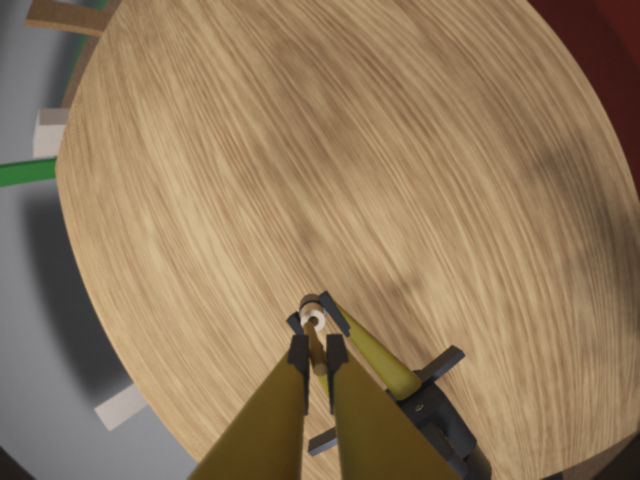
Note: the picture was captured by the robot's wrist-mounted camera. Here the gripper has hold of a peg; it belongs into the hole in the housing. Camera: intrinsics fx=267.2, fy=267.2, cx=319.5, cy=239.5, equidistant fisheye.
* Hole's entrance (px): [313, 321]
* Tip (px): [308, 326]
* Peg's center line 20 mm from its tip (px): [312, 341]
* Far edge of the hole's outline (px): [313, 326]
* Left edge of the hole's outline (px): [307, 321]
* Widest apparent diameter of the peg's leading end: 11 px
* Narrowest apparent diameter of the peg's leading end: 10 px
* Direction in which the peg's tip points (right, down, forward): [-0.13, 0.00, 0.99]
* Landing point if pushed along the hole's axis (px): [308, 320]
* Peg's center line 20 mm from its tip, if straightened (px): [308, 341]

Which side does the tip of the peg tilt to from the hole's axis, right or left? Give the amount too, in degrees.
4 deg left

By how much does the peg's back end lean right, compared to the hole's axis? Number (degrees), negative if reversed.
4

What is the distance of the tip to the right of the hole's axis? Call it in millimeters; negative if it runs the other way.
-2.6

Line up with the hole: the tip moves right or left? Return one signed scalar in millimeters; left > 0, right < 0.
-2.6
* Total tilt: 4 deg
